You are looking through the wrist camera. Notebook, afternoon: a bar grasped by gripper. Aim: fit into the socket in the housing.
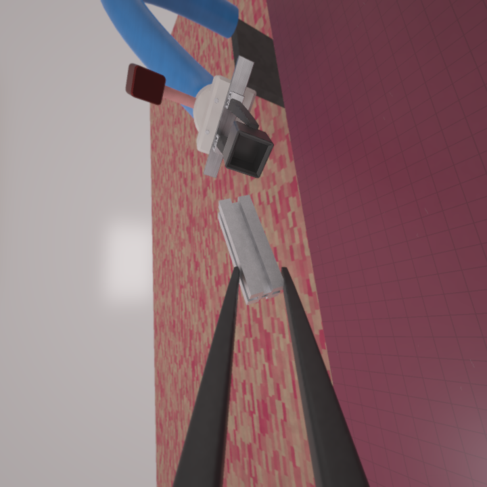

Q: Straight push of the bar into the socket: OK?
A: Not yet. Swing the bar's back end 5° left and 28° to the near side, pivoting on its tip. Roll it 21° clockwise, as seen from its back end. Shift the bar 19.7 mm right and 19.9 mm to the near side. Then guide it straight in.

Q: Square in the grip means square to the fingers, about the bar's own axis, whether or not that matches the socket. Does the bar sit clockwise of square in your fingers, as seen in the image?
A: Yes

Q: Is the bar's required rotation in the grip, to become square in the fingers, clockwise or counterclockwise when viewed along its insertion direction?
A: Counterclockwise

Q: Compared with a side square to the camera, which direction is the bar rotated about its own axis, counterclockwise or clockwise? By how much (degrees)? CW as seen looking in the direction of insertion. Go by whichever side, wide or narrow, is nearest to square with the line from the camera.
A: 16° clockwise

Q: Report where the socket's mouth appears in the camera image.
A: (249, 155)

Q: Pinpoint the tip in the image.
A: (233, 206)

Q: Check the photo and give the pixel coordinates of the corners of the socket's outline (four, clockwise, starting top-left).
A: (240, 136), (268, 146), (256, 174), (230, 165)

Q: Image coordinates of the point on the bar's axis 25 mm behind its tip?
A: (244, 239)

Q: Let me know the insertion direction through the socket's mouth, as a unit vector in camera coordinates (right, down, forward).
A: [-0.13, -0.61, 0.78]

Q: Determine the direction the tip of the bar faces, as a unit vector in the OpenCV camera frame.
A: [-0.31, -0.86, 0.41]

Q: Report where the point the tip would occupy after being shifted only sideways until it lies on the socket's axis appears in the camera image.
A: (255, 170)

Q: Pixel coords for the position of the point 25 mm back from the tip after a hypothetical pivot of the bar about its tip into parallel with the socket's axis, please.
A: (237, 228)

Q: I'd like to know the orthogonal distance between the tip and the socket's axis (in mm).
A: 28.0
